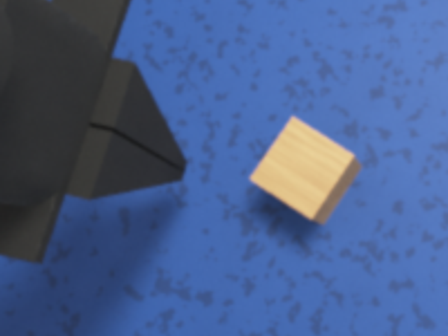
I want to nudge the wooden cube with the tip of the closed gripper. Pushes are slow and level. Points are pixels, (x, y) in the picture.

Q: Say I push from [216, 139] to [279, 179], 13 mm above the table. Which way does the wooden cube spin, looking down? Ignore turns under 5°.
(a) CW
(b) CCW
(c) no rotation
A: b
